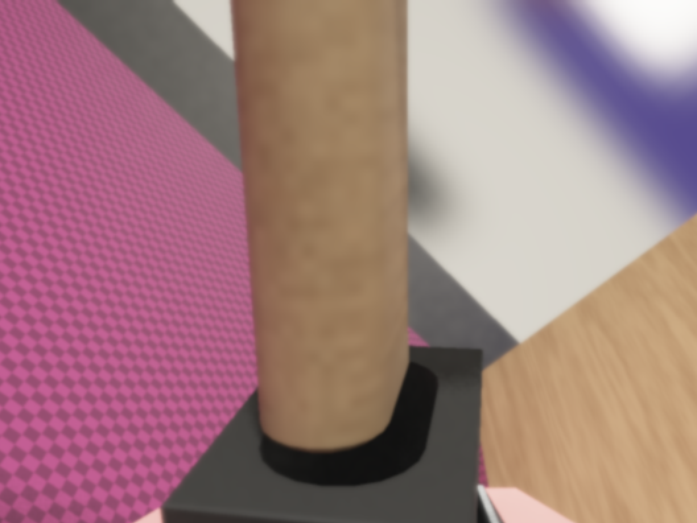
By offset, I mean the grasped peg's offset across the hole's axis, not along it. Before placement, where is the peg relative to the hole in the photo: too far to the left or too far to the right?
It's too far to the left.
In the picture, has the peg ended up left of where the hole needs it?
Yes
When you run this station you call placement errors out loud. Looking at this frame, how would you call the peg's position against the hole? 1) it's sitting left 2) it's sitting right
1
